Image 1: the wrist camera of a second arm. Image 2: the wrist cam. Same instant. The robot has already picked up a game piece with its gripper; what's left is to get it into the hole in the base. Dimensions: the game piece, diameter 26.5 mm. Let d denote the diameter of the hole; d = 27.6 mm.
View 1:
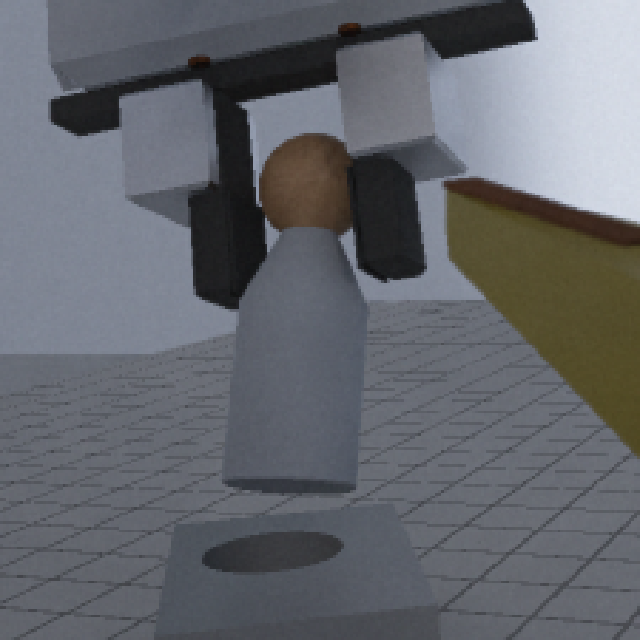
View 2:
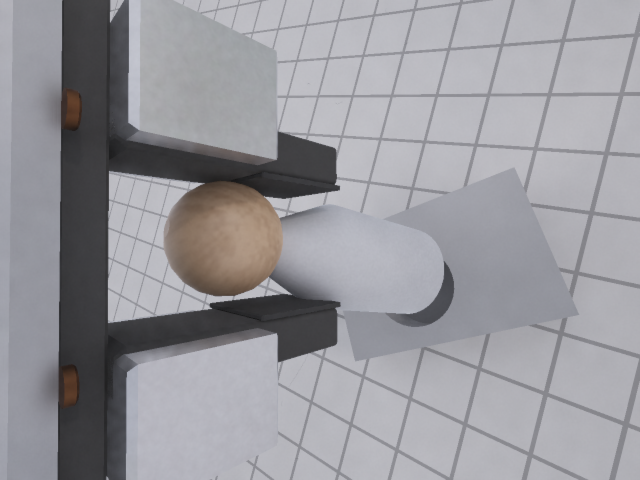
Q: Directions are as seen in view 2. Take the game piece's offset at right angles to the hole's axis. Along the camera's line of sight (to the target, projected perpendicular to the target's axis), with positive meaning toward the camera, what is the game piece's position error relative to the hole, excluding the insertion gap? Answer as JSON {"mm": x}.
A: {"mm": 1.2}

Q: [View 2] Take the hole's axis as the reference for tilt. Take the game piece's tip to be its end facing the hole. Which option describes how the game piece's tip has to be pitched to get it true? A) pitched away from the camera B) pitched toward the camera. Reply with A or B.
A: A

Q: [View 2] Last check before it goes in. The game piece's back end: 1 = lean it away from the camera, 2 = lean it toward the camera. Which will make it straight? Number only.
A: 2

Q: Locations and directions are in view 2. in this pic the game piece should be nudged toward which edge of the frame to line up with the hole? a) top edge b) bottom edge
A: b

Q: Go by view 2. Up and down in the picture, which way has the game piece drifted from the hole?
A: Up
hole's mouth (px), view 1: (273, 551)
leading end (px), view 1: (288, 486)
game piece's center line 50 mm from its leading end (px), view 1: (309, 237)
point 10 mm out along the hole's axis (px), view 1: (270, 498)
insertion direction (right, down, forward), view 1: [0.06, 0.99, -0.11]
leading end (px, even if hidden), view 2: (407, 270)
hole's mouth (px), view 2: (412, 286)
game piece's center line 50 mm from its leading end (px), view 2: (270, 246)
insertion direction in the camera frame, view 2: [0.51, 0.15, 0.85]
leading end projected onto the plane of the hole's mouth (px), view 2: (417, 273)
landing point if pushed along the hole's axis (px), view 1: (291, 553)

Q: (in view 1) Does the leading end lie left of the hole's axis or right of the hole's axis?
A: right

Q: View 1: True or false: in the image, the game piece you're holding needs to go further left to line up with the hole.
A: True
